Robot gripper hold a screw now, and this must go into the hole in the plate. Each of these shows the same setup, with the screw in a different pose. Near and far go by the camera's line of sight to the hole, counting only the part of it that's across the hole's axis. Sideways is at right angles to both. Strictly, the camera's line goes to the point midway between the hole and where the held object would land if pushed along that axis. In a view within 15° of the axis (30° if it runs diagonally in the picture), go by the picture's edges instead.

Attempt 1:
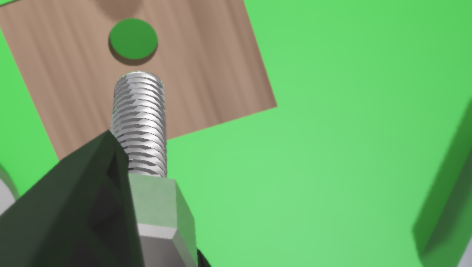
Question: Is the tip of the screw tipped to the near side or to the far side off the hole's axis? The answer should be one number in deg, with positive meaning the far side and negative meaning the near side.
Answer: -16
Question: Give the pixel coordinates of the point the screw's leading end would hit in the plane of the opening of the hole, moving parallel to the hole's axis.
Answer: (144, 58)
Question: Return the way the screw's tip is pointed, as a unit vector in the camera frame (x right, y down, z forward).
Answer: [0.02, -0.54, 0.84]

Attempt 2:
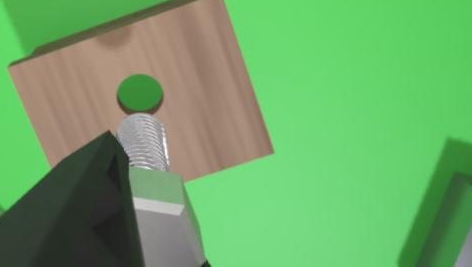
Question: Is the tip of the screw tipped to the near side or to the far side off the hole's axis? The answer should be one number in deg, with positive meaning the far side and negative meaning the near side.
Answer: 0
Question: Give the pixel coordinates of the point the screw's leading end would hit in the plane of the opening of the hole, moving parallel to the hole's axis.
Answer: (140, 96)
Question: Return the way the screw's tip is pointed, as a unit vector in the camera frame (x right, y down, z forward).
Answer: [0.00, -0.24, 0.97]

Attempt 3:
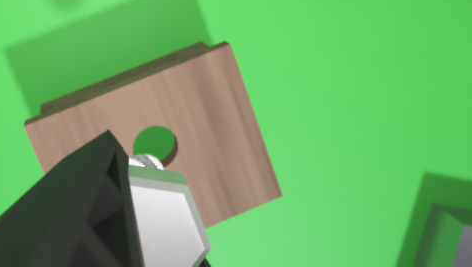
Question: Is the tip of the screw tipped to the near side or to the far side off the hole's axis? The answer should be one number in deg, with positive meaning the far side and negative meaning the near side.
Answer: 13
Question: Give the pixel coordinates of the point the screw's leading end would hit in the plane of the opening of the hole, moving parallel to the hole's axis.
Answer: (128, 140)
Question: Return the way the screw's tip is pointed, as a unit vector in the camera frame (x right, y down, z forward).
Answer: [-0.02, 0.05, 1.00]

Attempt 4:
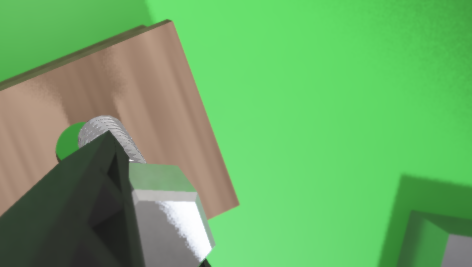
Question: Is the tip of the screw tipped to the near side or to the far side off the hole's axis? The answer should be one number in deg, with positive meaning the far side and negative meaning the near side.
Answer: -7
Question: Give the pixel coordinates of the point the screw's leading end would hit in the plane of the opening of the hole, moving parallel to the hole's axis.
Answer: (101, 136)
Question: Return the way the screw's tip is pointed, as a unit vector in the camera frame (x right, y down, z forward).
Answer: [-0.26, -0.20, 0.94]

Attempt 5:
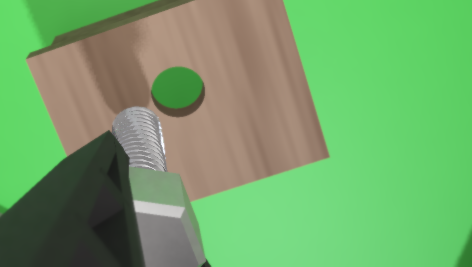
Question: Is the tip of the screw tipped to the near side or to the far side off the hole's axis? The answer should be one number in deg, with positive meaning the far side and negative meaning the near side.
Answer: -2
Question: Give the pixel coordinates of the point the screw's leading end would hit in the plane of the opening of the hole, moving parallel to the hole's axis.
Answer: (136, 115)
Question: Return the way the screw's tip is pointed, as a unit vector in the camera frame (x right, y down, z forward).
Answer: [-0.02, -0.28, 0.96]

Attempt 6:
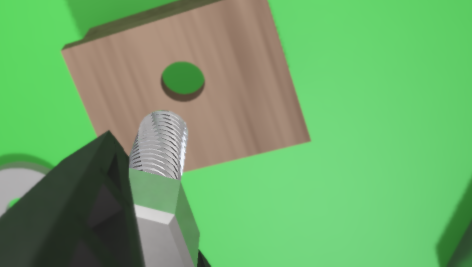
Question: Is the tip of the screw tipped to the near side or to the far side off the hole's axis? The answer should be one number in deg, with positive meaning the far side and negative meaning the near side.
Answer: 3
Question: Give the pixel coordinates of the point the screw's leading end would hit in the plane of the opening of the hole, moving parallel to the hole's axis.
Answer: (174, 70)
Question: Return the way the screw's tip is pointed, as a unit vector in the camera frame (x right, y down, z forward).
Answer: [0.16, -0.27, 0.95]

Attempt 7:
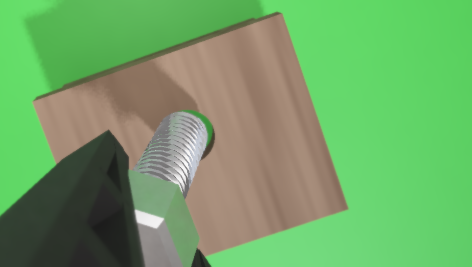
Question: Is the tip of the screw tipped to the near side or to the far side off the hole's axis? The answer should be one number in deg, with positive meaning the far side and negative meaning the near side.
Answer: -8
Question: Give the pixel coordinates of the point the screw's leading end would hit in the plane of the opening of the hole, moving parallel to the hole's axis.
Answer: (182, 129)
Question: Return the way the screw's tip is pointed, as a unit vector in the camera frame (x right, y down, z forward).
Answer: [0.29, -0.28, 0.92]
